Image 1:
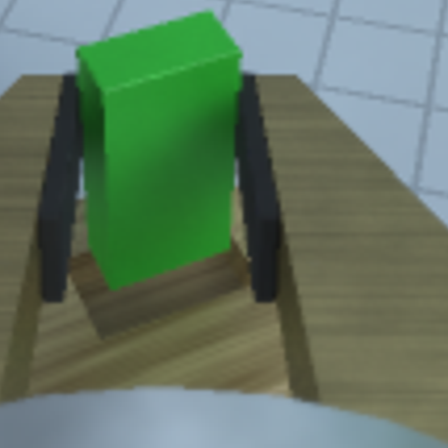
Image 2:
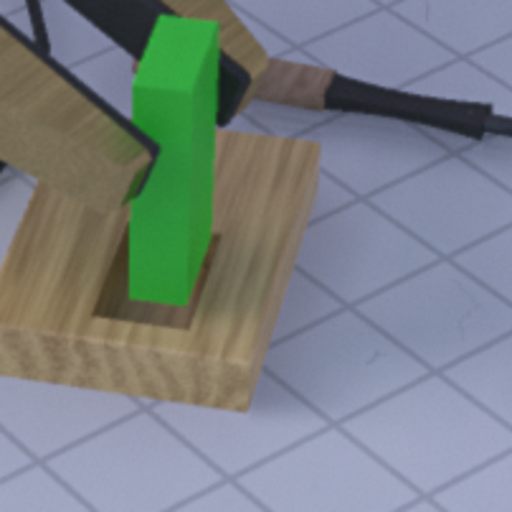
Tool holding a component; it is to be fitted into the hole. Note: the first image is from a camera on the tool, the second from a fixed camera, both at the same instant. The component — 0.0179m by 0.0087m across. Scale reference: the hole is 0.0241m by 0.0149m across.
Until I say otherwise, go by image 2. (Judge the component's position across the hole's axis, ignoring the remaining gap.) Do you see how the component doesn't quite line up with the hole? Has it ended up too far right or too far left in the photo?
It's ended up too far right.

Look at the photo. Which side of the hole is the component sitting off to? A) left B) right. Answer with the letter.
B

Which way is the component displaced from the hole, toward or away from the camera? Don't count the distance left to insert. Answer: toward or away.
toward

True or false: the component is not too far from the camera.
True

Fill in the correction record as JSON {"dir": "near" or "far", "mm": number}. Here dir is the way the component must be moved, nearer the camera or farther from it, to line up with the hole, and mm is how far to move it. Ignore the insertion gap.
{"dir": "far", "mm": 1.1}

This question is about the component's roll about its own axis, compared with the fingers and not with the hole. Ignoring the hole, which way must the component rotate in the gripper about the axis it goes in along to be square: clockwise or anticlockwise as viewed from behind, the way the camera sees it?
clockwise
